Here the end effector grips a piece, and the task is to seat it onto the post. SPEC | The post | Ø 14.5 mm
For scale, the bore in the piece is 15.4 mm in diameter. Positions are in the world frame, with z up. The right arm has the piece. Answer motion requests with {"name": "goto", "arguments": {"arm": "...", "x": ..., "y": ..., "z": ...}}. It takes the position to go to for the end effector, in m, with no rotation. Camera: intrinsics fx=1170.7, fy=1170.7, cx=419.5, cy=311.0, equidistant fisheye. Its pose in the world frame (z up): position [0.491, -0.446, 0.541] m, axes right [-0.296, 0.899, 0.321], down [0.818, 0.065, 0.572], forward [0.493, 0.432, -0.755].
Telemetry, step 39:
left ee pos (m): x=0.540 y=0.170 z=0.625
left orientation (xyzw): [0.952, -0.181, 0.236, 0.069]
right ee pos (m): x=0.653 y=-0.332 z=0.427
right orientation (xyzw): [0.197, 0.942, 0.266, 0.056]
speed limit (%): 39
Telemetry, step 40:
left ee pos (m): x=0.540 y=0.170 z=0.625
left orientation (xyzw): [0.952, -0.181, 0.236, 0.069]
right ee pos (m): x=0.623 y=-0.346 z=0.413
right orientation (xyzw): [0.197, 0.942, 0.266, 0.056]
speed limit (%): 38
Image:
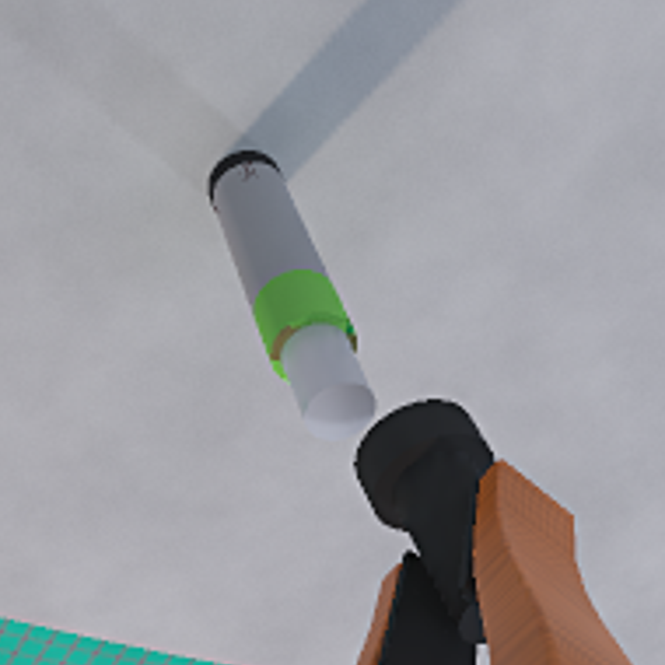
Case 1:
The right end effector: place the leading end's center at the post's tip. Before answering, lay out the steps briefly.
Now at x=0.623 y=-0.346 z=0.413
Move by x=0.001 y=-0.012 z=-0.011
x: 0.623 + 0.001 = 0.624
y: -0.346 - 0.012 = -0.358
z: 0.413 - 0.011 = 0.402
Answer: {"name": "goto", "arguments": {"arm": "right", "x": 0.624, "y": -0.358, "z": 0.402}}
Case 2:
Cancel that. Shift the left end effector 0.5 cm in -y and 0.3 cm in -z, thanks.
{"name": "goto", "arguments": {"arm": "left", "x": 0.540, "y": 0.165, "z": 0.622}}
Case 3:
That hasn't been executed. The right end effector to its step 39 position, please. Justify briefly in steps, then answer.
Now at x=0.623 y=-0.346 z=0.413
Move by x=0.030 y=0.014 z=0.014
x: 0.623 + 0.030 = 0.653
y: -0.346 + 0.014 = -0.332
z: 0.413 + 0.014 = 0.427
Answer: {"name": "goto", "arguments": {"arm": "right", "x": 0.653, "y": -0.332, "z": 0.427}}
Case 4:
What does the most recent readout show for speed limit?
38%
